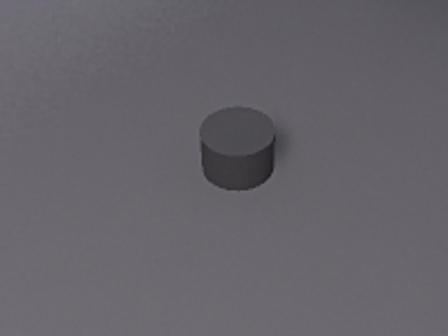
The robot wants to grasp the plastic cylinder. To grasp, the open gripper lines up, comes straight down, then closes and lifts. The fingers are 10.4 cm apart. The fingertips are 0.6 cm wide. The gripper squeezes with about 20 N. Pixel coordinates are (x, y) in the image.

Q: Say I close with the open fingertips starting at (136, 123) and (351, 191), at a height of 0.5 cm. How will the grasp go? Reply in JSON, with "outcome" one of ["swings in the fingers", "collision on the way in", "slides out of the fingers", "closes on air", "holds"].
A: {"outcome": "holds"}
